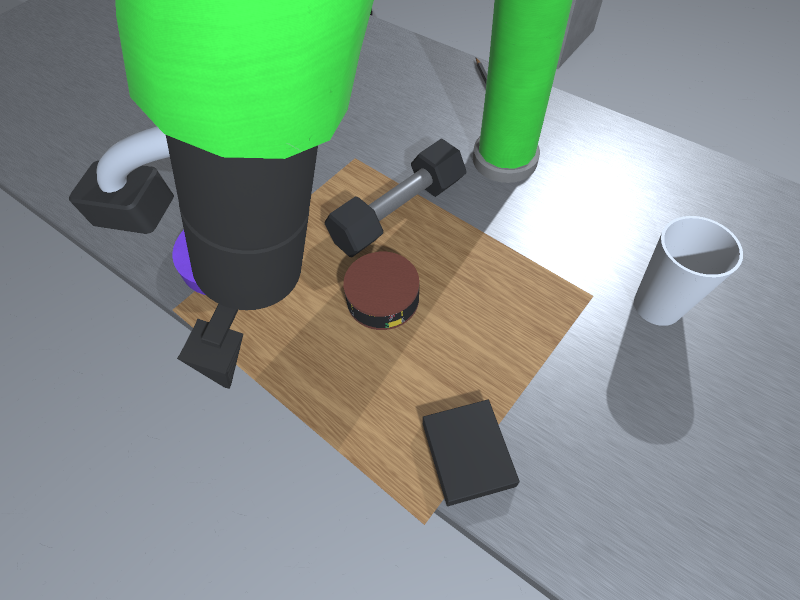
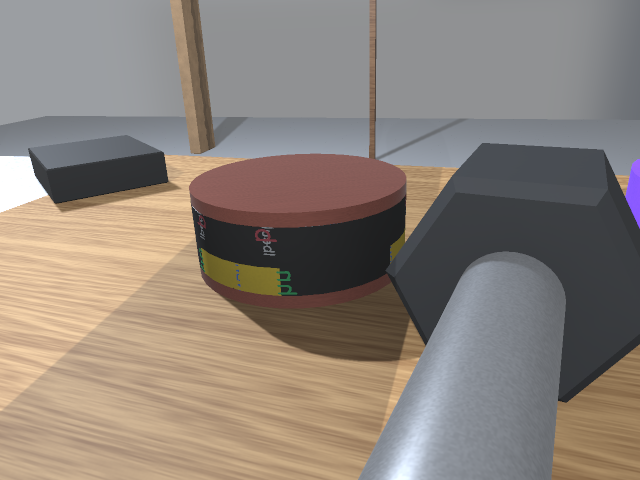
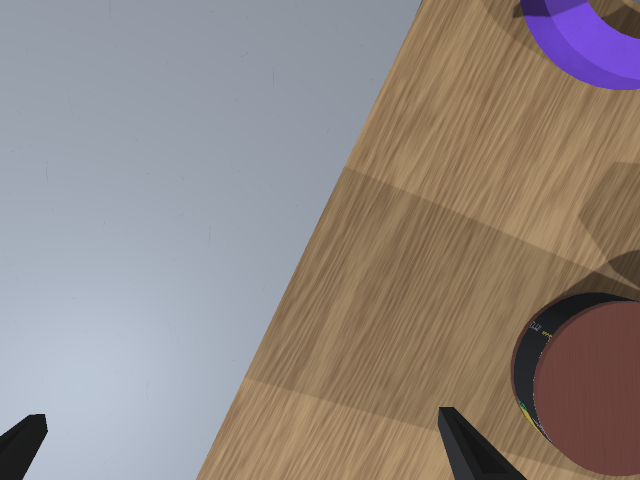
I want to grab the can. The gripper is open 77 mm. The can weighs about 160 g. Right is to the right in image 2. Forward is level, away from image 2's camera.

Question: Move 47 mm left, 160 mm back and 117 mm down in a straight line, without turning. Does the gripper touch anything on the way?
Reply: No
